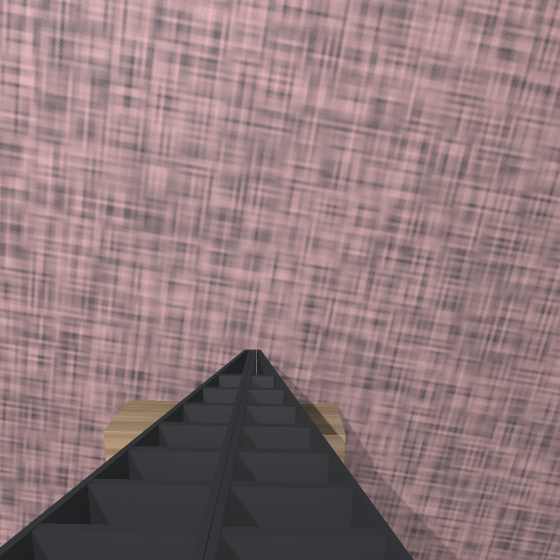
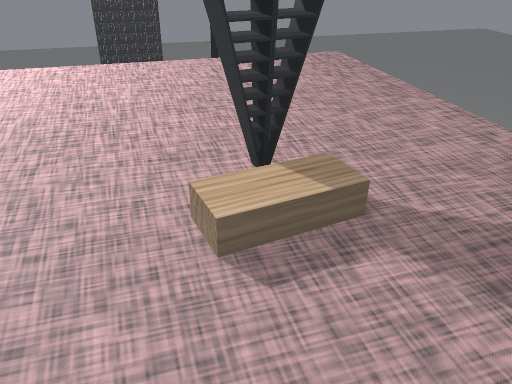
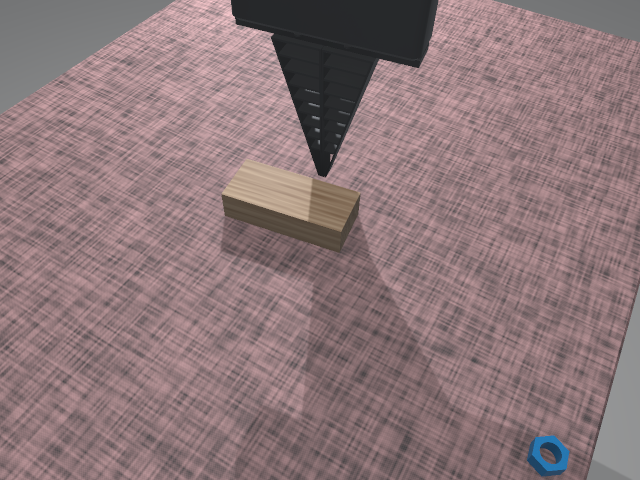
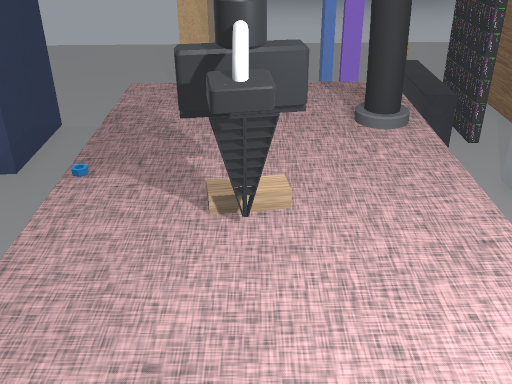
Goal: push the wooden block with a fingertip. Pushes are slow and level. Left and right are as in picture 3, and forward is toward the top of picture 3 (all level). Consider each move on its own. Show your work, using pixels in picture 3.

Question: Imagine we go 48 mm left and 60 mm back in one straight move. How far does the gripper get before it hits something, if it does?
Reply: Path of the gripper's tip: (324, 171) to (262, 225)
Height above the table: 11 mm to 11 mm
After 18 mm, a finger hits the wooden block at (307, 177).
Answer: About 18 mm

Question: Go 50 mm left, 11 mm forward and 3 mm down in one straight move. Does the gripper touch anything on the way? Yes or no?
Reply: Path of the gripper's tip: (324, 171) to (264, 163)
Height above the table: 11 mm to 8 mm
Nothing is in the way.
Answer: No

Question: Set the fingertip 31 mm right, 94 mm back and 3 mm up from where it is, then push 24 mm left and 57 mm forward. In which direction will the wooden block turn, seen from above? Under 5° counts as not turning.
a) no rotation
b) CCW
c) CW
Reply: Center of mass: (291, 204)
Path: (369, 261) to (334, 202)
Looking along the push, its line passes 32 mm right of the center of mass.
Pushing on the right turns it counterclockwise.
Answer: b

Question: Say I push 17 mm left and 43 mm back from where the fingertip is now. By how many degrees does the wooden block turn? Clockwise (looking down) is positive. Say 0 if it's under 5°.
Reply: Center of mass: (291, 204)
Path: (324, 171) to (302, 209)
Looking along the push, its line passes 10 mm left of the center of mass.
Pushing on the left turns it clockwise.
Answer: 16

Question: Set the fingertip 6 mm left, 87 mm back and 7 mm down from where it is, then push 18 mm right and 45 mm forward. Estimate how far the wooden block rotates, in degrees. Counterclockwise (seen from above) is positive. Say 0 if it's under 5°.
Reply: Center of mass: (291, 204)
Path: (317, 260) to (340, 215)
Looking along the push, its line passes 37 mm right of the center of mass.
Pushing on the right turns it counterclockwise.
Answer: 36

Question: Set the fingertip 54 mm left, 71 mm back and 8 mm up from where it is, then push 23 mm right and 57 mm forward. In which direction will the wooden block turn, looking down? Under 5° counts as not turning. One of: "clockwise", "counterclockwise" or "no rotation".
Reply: Center of mass: (291, 204)
Path: (251, 230) to (285, 175)
Looking along the push, its line passes 14 mm left of the center of mass.
Pushing on the left turns it clockwise.
Answer: clockwise

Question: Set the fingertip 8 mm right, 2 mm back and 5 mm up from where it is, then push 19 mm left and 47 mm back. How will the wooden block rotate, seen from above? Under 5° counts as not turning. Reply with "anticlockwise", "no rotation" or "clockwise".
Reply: Center of mass: (291, 204)
Path: (335, 168) to (311, 210)
Looking along the push, its line passes 18 mm left of the center of mass.
Pushing on the left turns it clockwise.
Answer: clockwise

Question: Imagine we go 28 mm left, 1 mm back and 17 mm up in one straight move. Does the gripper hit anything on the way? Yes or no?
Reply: Path of the gripper's tip: (324, 171) to (290, 155)
Height above the table: 11 mm to 29 mm
Nothing is in the way.
Answer: No
